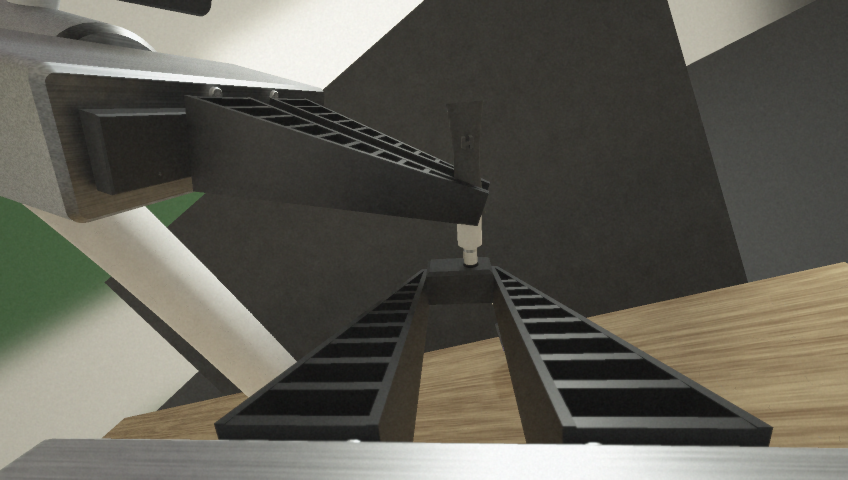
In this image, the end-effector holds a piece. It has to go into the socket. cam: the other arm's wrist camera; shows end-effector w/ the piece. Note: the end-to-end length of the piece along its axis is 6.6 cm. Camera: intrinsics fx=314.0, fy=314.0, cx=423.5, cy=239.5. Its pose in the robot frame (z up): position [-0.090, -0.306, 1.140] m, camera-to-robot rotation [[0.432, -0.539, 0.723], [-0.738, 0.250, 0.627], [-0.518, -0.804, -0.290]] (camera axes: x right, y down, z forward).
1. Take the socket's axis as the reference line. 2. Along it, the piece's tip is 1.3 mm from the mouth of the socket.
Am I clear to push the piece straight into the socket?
Yes. It's lined up and straight, so guide it straight in.

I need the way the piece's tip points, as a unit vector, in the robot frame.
[-0.19, 0.40, -0.90]

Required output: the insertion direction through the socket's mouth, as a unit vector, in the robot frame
[-0.19, 0.40, -0.90]

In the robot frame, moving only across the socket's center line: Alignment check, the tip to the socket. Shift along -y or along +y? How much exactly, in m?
0.0001 m +y

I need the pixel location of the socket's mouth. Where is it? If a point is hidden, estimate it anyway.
[470, 264]

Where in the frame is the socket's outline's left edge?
[463, 264]

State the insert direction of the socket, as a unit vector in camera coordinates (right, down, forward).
[0.09, 0.92, 0.38]

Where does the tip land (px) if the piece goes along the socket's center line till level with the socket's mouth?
[470, 264]

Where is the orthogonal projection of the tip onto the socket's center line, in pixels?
[470, 261]
